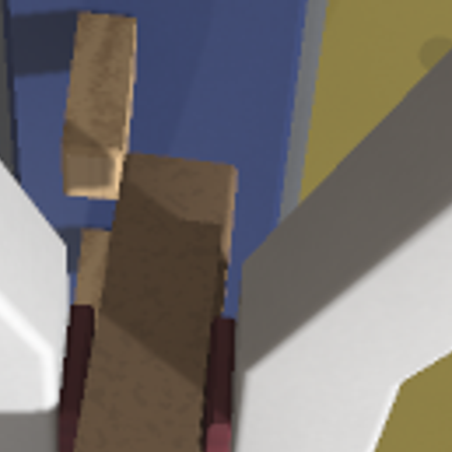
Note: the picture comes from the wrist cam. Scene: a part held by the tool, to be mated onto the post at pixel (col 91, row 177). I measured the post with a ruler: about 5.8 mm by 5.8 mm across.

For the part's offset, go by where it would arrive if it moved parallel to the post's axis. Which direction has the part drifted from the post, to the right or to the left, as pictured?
It has drifted to the right.
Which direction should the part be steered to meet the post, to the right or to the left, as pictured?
It should be steered to the left.
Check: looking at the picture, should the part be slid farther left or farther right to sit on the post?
Farther left
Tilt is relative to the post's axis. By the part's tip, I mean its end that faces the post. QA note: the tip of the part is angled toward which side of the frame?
Right
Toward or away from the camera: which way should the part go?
Away from the camera
